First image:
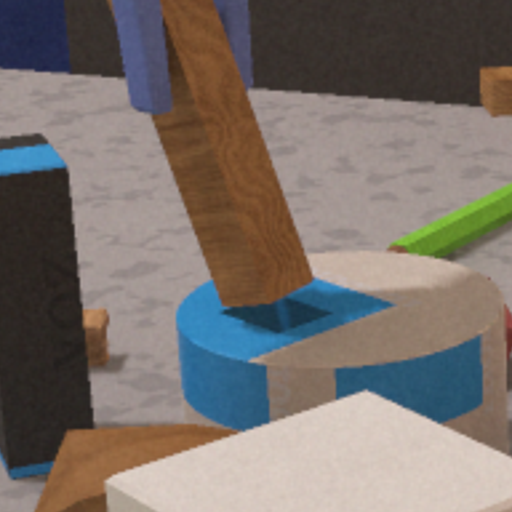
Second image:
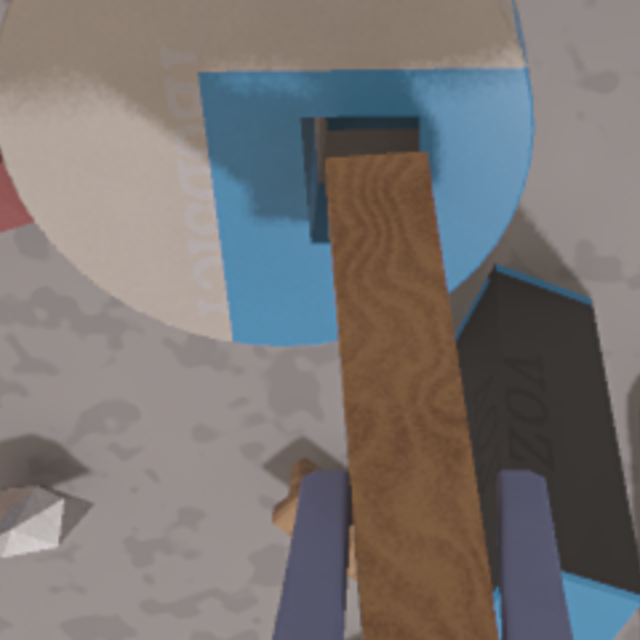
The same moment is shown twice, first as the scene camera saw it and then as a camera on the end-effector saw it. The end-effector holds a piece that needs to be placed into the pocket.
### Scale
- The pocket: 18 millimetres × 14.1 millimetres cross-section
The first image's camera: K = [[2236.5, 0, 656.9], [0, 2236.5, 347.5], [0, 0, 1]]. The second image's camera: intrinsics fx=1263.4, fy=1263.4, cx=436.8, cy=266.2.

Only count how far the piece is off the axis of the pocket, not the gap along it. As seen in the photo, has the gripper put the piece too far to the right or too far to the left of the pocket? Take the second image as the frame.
It has put it too far to the right.

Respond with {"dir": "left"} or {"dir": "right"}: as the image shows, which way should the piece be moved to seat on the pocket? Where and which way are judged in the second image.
{"dir": "left"}

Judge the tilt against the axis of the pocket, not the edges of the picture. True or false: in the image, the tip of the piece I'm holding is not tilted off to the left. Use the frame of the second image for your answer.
False

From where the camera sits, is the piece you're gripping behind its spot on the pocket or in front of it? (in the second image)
In front

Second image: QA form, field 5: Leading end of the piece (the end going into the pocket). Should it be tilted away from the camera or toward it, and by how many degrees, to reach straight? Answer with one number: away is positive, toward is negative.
17°

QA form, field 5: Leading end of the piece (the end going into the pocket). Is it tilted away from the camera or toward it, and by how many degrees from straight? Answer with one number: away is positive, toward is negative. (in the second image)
-17°
